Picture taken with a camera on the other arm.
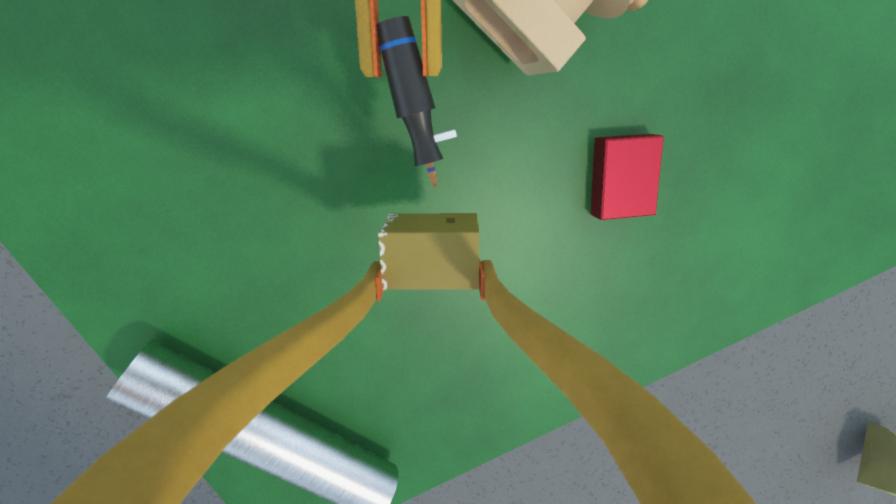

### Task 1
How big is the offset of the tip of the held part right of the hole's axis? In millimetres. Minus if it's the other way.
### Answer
-3.8
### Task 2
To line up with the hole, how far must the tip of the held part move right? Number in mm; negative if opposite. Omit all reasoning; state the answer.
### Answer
3.8
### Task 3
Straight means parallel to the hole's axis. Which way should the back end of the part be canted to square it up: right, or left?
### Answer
It should be canted right.
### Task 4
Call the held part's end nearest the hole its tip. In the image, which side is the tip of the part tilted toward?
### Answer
Right
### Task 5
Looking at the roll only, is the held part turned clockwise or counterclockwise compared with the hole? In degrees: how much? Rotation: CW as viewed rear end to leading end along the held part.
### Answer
Hard to tell from this view: probably between 15.0° clockwise and 15.0° counterclockwise. I'd look again from closer, or from another side.
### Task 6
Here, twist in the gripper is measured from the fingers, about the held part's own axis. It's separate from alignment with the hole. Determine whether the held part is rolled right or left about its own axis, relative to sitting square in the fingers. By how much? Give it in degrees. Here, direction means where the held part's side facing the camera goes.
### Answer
Hard to tell from this view: somewhere between 1.0° left and 29.0° right. I'd look again from closer, or from another side.
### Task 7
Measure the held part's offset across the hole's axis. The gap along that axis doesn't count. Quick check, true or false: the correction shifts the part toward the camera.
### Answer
False
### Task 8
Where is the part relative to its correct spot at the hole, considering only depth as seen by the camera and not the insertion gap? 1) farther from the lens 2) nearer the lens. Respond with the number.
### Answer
2
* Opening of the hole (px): (450, 220)
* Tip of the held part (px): (435, 187)
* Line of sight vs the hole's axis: 73.2°
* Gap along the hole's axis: 10.0 mm
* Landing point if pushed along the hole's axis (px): (436, 223)
